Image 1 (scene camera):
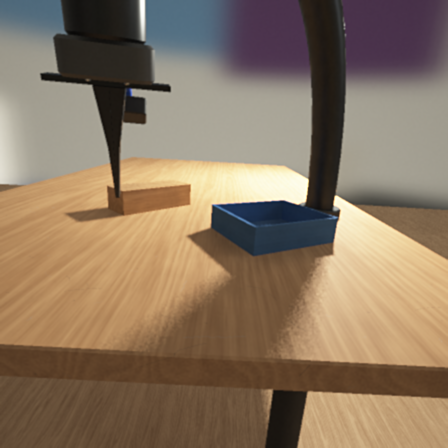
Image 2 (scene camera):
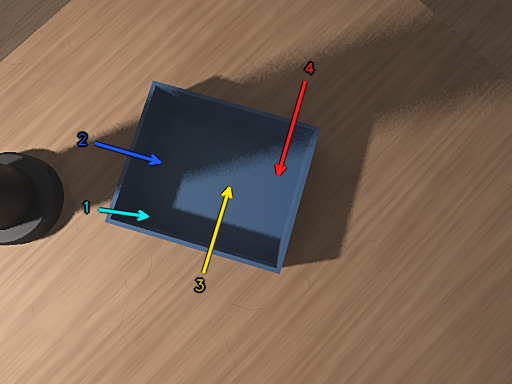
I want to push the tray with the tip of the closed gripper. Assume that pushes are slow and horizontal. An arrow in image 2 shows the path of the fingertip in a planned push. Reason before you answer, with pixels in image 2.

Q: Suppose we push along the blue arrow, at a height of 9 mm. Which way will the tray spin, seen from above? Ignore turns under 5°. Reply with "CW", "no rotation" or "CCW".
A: Center of mass: [217, 178]
Path: [95, 143] to [159, 161]
The line of the push goes through the center of mass.
That leaves almost no lever to turn it.
Answer: no rotation
